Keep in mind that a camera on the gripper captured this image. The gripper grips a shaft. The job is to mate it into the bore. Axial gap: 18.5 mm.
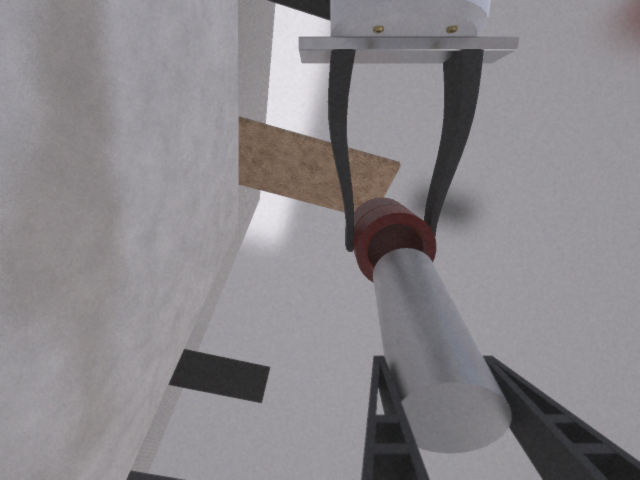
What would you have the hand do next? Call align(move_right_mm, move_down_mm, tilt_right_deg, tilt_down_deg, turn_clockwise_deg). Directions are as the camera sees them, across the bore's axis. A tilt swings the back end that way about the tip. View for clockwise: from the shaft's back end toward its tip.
align(0.3, -5.7, 5, -7, 0)

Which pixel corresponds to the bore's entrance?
(396, 251)

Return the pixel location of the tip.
(403, 274)

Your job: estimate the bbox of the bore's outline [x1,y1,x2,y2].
[368, 225, 424, 277]

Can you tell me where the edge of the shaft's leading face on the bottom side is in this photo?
(400, 299)

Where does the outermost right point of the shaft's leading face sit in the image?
(434, 276)

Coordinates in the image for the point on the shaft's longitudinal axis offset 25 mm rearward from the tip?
(413, 305)

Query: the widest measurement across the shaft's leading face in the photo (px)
62

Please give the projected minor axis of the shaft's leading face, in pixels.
50

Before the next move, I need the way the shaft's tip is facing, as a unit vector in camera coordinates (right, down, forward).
[0.09, -0.43, 0.90]

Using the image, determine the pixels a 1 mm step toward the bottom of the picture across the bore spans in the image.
1.6

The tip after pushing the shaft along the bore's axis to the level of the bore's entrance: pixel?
(394, 261)

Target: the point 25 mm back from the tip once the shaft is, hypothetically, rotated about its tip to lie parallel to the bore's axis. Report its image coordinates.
(419, 300)
